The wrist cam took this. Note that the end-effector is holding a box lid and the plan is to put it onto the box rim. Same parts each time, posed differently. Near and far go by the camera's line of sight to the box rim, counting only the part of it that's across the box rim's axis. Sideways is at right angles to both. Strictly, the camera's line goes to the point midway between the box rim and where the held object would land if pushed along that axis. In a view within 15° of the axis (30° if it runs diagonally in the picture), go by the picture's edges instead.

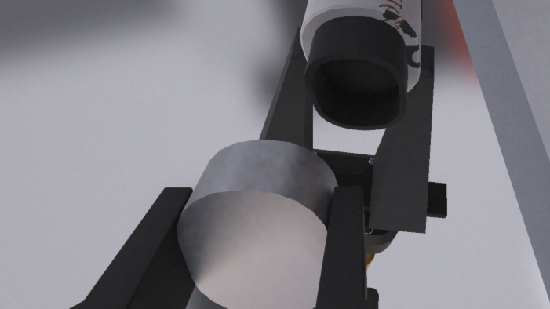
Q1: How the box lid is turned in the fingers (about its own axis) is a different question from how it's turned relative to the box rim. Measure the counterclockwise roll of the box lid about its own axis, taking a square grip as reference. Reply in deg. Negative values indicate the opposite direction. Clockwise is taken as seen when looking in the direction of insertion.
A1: 0

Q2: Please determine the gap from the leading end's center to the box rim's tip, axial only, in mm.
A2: 29.7 mm

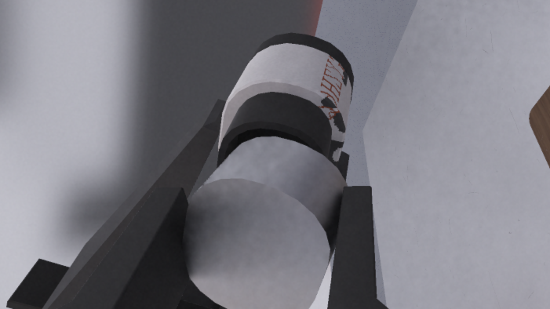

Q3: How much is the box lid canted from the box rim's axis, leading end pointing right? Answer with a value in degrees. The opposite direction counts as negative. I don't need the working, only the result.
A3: +12

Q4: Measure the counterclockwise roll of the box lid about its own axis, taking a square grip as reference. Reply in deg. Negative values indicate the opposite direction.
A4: -19

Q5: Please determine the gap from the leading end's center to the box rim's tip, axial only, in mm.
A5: 8.1 mm

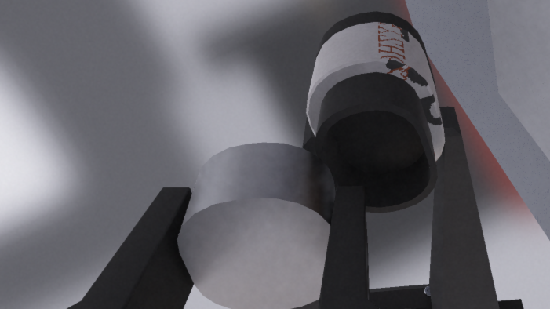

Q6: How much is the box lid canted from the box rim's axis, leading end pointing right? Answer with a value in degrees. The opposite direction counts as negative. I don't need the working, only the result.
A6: -5

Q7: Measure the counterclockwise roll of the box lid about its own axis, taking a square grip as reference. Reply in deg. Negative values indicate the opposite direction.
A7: 0

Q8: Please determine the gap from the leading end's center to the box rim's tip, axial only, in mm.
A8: 4.2 mm

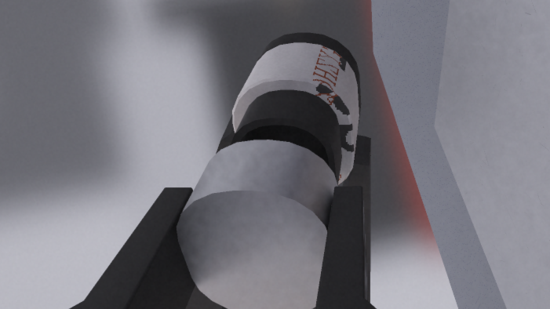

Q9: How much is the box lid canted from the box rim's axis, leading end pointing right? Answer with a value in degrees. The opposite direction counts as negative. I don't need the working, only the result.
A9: 0

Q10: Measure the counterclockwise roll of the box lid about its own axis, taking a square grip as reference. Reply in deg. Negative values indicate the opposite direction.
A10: 0

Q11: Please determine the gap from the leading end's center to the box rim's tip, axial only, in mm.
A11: 11.0 mm

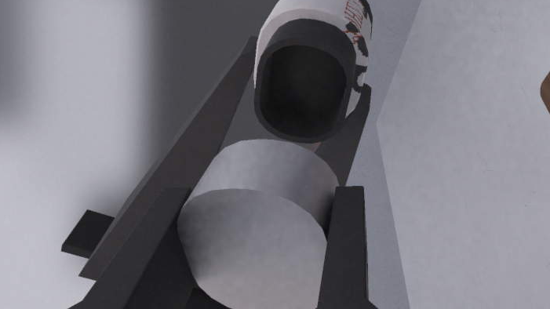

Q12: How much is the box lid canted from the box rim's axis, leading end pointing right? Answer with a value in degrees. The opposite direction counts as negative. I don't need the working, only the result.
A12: +4

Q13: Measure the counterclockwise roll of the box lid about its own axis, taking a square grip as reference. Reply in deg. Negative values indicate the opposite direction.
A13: 0

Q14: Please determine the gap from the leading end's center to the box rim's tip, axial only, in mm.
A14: 29.0 mm

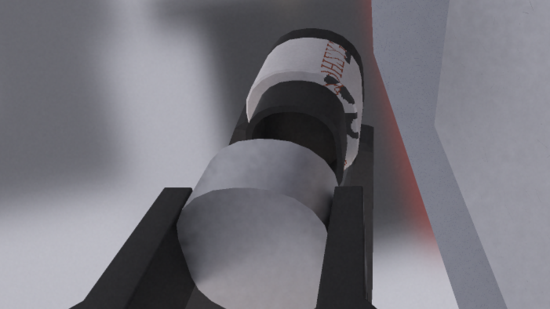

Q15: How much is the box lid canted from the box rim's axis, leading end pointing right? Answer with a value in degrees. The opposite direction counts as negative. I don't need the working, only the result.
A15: +1

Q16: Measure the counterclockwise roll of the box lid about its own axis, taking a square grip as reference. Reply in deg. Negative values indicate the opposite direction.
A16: 0

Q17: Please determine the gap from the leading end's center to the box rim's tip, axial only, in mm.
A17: 20.9 mm

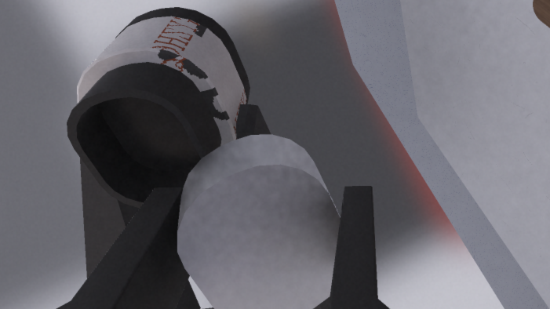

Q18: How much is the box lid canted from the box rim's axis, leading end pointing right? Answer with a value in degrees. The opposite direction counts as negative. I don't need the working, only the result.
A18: -8

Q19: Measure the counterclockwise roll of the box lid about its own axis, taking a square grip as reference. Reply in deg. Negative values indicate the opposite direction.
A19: +19

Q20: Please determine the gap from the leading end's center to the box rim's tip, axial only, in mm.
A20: 8.6 mm

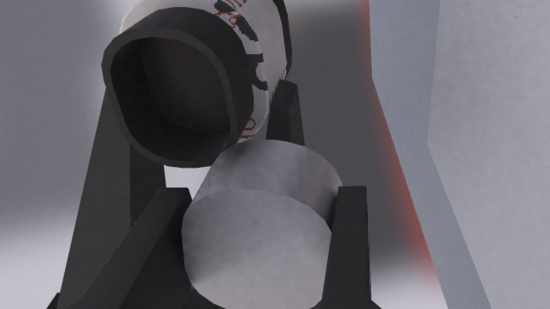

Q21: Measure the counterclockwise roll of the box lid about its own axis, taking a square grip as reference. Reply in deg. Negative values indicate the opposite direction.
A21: -10

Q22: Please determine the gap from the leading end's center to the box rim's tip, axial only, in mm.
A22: 2.1 mm
